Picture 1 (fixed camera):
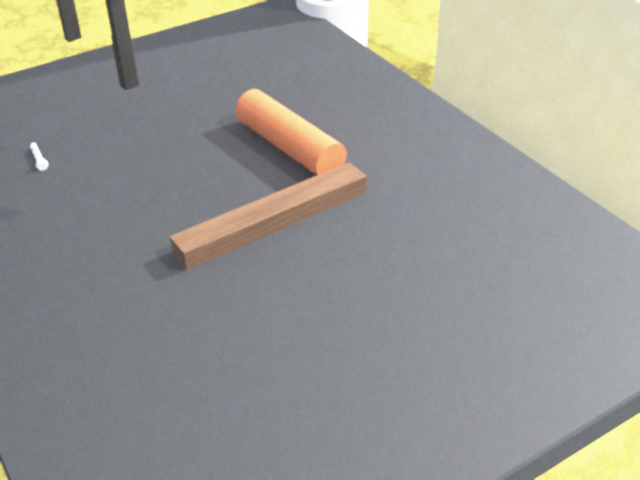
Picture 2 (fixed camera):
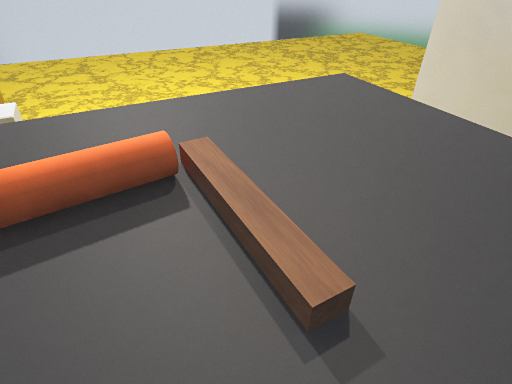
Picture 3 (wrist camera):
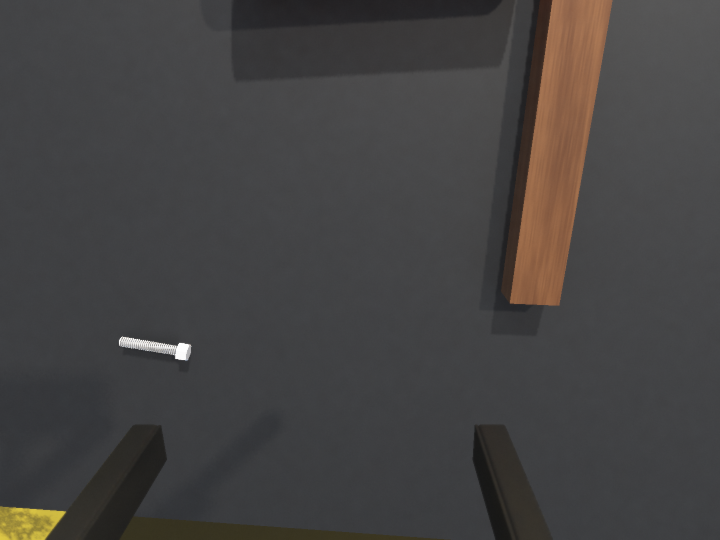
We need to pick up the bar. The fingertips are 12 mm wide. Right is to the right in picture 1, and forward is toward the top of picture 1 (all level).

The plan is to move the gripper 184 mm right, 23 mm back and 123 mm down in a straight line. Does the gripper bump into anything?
No.
